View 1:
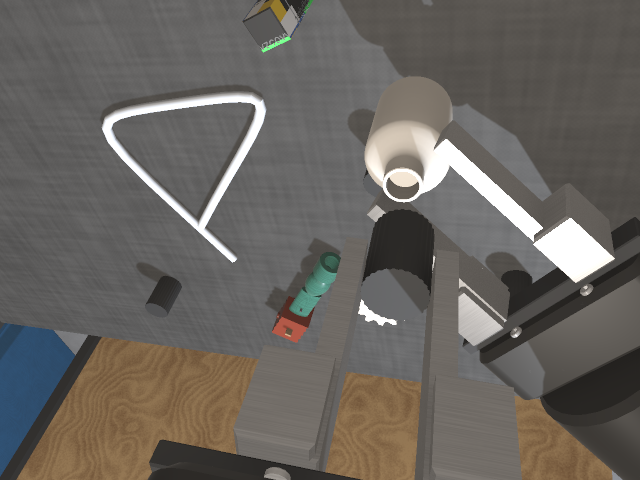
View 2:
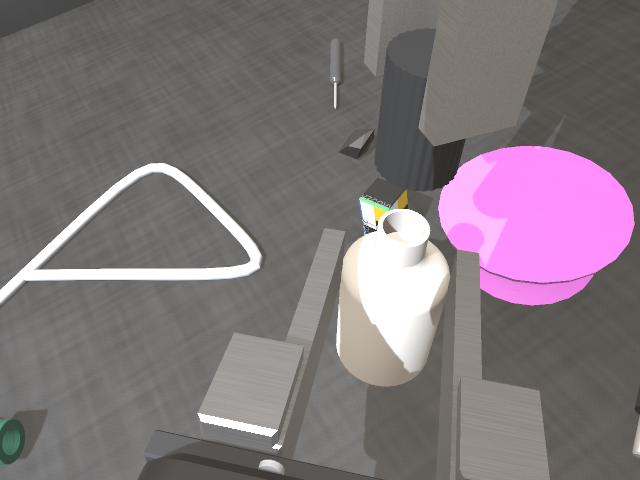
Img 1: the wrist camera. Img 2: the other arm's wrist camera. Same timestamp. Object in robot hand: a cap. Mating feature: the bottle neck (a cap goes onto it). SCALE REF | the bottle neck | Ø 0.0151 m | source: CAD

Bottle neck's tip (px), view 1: (402, 185)
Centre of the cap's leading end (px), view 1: (403, 234)
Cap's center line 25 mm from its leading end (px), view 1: (396, 284)
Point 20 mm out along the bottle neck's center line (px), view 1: (397, 216)
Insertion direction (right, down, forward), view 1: [0.19, -0.59, 0.78]
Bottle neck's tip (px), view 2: (404, 226)
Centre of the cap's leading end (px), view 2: (415, 162)
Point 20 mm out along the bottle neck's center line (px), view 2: (413, 174)
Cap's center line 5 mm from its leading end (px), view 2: (418, 147)
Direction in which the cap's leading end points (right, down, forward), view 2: [-0.02, 0.67, 0.74]
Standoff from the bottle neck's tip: 26.9 mm
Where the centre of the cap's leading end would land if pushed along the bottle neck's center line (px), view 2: (402, 235)
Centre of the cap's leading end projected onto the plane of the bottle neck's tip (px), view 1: (409, 191)
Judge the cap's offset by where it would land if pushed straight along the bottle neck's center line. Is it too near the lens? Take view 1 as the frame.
No
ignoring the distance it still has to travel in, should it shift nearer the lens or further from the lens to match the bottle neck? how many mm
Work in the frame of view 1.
nearer the lens, 2.0 mm
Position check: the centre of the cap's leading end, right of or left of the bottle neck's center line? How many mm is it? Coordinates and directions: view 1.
Right, 2.8 mm
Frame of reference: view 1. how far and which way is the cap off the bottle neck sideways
2.8 mm right
